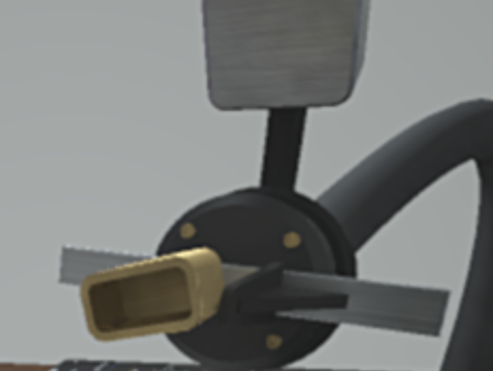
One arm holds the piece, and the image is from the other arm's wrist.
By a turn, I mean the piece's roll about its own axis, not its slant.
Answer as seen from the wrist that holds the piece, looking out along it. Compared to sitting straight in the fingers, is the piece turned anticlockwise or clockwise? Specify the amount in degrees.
clockwise, 18 degrees
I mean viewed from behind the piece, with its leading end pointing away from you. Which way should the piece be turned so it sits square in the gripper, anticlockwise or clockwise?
anticlockwise
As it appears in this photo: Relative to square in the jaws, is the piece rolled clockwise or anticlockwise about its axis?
anticlockwise
